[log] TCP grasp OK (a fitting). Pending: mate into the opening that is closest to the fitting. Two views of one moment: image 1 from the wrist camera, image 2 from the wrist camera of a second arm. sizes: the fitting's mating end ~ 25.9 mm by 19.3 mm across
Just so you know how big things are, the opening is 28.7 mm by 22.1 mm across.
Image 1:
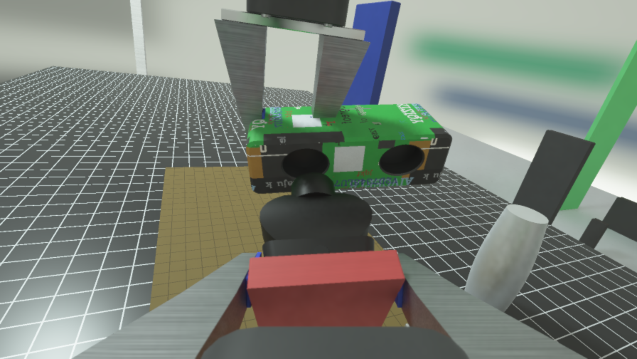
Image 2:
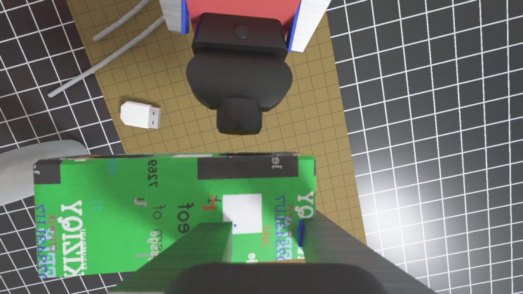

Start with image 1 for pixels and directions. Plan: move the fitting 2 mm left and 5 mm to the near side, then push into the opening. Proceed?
No. Swing the fitting's tail end 3° right and 9° to the near side, pivoting on its tip. Then make that move, and push it straight in.
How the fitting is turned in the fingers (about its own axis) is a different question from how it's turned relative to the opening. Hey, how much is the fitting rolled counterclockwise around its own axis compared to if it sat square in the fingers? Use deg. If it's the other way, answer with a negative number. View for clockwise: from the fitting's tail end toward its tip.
-1
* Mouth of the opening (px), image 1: [305, 165]
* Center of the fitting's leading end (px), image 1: [312, 182]
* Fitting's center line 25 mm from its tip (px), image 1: [315, 215]
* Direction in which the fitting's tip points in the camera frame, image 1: [-0.08, -0.71, 0.70]
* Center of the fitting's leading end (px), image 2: [239, 132]
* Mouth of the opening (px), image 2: [245, 154]
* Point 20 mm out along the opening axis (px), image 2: [245, 117]
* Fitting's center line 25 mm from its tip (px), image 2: [240, 89]
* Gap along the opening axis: 12 mm
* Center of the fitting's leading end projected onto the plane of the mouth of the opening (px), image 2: [239, 153]
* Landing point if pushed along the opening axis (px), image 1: [310, 171]
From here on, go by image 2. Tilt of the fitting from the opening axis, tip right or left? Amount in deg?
Left, 1°
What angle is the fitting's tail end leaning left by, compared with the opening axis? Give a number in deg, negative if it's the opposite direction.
-1
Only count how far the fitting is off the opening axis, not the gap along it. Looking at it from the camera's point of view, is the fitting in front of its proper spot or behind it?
behind
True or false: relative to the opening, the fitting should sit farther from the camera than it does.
False
